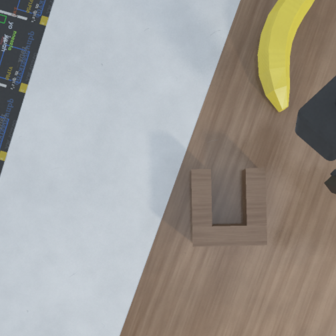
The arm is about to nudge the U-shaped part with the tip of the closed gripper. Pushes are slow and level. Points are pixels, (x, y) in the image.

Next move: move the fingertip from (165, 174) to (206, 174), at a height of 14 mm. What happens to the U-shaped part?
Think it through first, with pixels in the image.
In the image, it goes mostly right.
The center of mass is at (228, 211).
The push's line passes above the center of mass.
Pushing right, above the center of mass, turns it clockwise.
Answer: It slides, and turns clockwise by about 25° (seen from above).
